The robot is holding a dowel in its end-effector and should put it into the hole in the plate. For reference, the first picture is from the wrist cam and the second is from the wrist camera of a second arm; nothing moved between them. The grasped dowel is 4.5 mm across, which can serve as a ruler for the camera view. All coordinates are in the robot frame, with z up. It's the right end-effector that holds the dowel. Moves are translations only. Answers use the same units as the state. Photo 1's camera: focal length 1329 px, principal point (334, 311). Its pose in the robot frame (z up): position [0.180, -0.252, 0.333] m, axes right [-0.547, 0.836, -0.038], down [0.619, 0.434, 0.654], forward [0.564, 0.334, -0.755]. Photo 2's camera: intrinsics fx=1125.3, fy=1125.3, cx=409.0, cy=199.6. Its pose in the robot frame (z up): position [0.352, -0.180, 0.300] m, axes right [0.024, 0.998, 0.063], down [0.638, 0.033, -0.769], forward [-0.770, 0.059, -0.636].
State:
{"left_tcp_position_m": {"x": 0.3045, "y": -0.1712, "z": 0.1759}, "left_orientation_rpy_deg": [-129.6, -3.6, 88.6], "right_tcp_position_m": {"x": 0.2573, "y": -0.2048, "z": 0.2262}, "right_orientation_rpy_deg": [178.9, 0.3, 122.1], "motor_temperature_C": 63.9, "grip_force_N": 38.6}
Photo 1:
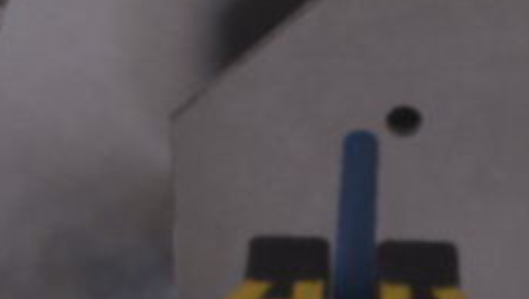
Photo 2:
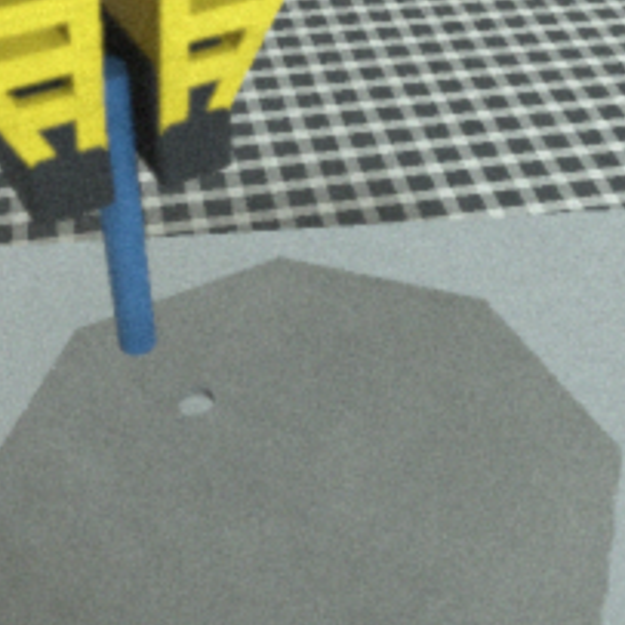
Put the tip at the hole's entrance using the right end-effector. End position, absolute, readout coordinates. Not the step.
{"x": 0.2573, "y": -0.1985, "z": 0.2154}
